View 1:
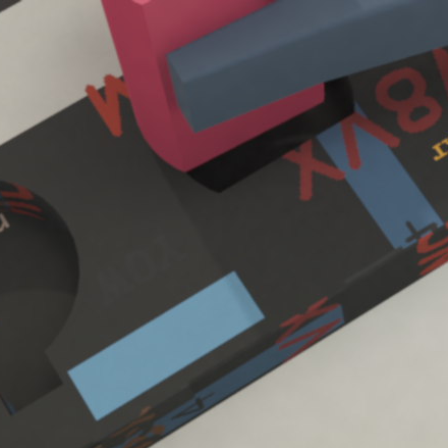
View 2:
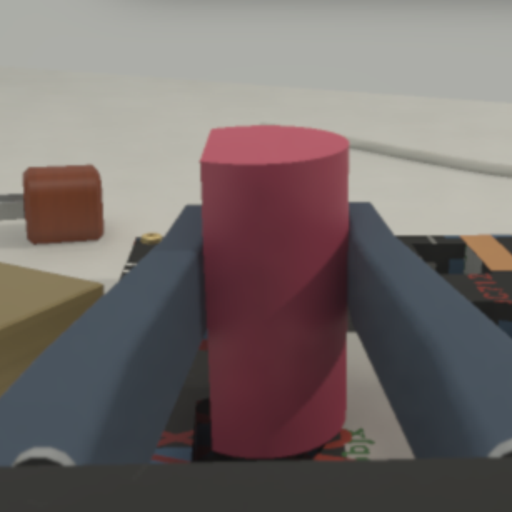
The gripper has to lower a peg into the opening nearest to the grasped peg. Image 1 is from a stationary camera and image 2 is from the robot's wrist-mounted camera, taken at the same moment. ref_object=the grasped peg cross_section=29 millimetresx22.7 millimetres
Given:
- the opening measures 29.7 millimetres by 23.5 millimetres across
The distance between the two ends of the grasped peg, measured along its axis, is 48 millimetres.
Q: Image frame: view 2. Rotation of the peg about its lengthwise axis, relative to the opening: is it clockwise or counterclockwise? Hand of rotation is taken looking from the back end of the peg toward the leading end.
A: Clockwise
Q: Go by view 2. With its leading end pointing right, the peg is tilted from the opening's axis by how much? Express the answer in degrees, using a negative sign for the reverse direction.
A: 1
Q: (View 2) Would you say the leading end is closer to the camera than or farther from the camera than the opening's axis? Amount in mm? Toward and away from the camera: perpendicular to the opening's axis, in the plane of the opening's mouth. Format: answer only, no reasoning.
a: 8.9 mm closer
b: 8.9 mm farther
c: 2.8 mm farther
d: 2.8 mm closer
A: c
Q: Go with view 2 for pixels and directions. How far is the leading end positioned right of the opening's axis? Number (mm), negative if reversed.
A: 3.7
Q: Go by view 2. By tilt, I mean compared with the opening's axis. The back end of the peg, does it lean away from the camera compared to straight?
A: No
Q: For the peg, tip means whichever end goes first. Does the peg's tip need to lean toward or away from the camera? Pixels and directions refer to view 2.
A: It needs to lean toward the camera.
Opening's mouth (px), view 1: (258, 110)
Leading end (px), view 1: (228, 94)
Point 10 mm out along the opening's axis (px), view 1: (250, 79)
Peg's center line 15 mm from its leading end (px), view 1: (220, 45)
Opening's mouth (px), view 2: (243, 431)
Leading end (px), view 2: (264, 412)
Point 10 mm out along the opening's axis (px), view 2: (242, 379)
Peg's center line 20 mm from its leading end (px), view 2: (261, 307)
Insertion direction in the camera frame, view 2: [-0.01, 0.96, 0.28]
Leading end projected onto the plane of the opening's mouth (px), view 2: (264, 424)
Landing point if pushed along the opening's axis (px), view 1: (230, 101)
